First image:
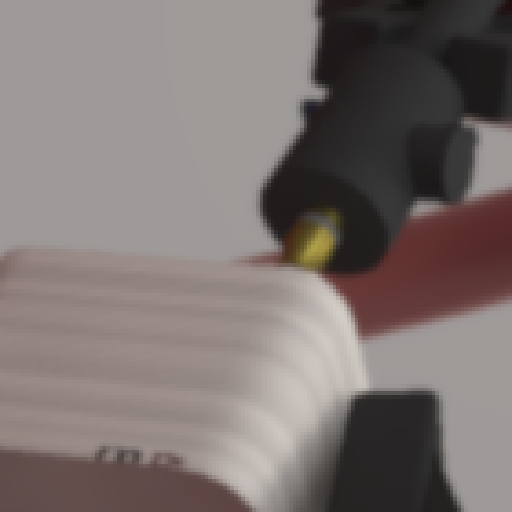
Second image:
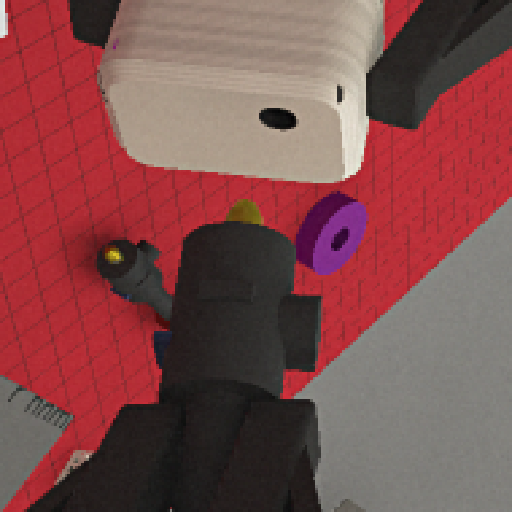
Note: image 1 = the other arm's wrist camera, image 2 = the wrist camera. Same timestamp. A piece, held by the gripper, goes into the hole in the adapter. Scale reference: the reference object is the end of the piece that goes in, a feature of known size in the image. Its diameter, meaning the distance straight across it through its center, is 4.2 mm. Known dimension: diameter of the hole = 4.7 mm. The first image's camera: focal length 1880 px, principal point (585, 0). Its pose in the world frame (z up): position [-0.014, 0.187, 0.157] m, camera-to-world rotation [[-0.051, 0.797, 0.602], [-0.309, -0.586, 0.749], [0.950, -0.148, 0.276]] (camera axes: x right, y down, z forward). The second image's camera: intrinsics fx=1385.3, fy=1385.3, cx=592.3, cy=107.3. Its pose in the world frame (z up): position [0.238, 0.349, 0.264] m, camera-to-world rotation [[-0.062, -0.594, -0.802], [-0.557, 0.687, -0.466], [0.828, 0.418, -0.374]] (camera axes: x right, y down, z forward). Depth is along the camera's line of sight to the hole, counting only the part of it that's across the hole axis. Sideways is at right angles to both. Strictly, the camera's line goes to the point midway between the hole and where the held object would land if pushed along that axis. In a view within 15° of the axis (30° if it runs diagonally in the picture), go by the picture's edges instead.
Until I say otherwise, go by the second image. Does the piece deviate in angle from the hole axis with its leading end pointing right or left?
left
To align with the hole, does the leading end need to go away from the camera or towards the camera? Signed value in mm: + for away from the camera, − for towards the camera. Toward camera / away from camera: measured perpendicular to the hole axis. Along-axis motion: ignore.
-3
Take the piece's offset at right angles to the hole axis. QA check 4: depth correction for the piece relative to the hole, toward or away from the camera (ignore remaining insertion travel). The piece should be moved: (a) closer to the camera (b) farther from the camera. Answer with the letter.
a
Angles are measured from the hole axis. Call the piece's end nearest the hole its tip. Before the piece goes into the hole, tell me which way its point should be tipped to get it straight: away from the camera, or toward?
Toward
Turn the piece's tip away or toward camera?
toward
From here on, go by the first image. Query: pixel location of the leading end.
(293, 268)
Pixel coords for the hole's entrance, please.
(275, 382)
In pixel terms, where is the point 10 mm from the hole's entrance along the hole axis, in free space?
(315, 298)
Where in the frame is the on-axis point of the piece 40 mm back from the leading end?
(459, 9)
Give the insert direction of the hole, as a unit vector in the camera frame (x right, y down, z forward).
[-0.22, 0.58, -0.79]
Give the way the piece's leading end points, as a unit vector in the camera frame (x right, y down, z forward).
[-0.31, 0.56, -0.77]
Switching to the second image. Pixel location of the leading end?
(246, 205)
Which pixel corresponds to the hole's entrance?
(278, 118)
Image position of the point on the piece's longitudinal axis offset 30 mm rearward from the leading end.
(213, 449)
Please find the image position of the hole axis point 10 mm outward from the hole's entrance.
(261, 188)
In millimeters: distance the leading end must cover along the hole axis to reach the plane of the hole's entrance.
11 mm
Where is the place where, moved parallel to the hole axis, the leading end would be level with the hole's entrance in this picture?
(264, 128)
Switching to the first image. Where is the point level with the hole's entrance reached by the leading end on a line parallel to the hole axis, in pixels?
(248, 360)
